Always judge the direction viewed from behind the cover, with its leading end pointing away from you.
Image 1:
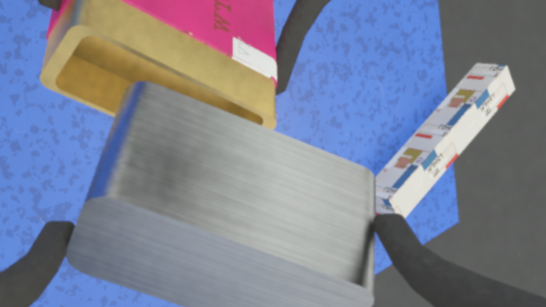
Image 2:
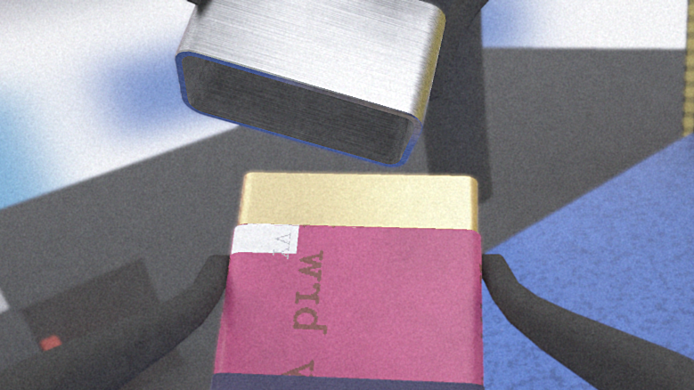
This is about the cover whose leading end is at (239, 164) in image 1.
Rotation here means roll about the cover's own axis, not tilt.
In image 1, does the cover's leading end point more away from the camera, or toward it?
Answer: Away
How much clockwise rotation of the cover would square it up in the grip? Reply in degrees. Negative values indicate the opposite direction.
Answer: -22
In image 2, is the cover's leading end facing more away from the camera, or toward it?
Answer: Toward
